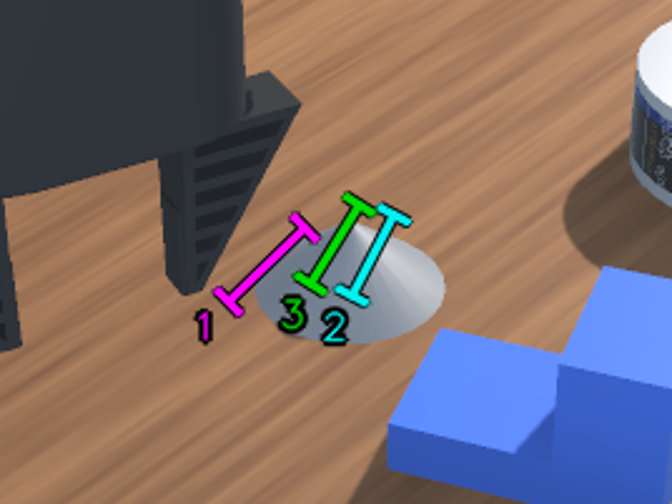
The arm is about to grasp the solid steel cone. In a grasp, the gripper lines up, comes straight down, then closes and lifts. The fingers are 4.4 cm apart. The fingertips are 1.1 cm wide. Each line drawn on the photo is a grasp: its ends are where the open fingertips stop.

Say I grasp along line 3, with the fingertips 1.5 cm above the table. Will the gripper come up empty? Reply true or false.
true
